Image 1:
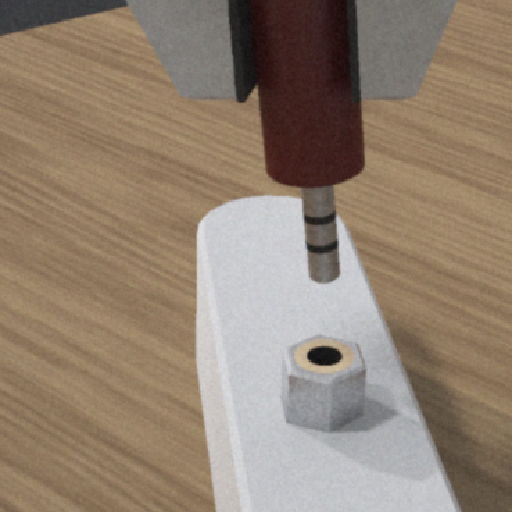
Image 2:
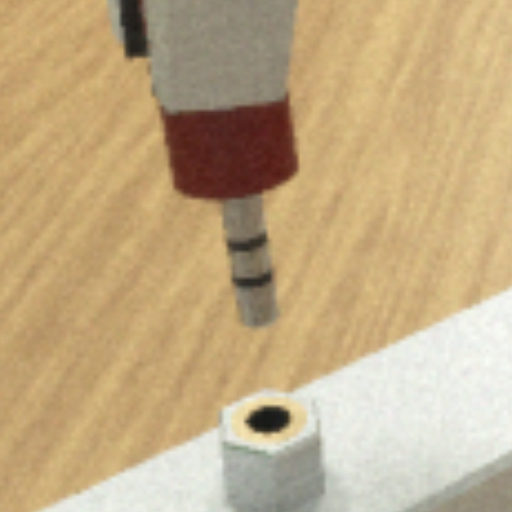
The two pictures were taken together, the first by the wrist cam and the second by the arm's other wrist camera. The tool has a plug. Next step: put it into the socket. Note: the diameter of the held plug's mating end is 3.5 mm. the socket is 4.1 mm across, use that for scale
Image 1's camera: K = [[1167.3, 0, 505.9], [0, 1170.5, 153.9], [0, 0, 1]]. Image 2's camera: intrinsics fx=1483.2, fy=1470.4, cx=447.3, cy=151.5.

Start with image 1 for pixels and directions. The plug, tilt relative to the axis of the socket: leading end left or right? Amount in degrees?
right, 7°
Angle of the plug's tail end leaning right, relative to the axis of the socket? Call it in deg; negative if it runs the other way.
-7
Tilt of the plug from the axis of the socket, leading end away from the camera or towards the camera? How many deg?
away, 2°
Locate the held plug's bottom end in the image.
(324, 278)
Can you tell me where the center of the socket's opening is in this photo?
(324, 356)
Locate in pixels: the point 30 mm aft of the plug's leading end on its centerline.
(304, 21)
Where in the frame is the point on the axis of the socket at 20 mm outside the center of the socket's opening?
(333, 199)
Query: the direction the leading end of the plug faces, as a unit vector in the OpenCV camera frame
[0.00, 0.90, 0.44]
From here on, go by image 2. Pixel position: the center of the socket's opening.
(269, 419)
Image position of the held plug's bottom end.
(260, 321)
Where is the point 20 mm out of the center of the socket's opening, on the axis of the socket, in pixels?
(253, 226)
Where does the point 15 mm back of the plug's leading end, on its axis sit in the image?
(234, 162)
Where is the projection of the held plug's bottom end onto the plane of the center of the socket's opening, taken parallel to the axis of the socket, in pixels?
(267, 416)
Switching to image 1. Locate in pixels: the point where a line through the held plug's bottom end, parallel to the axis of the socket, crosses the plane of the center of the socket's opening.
(320, 355)
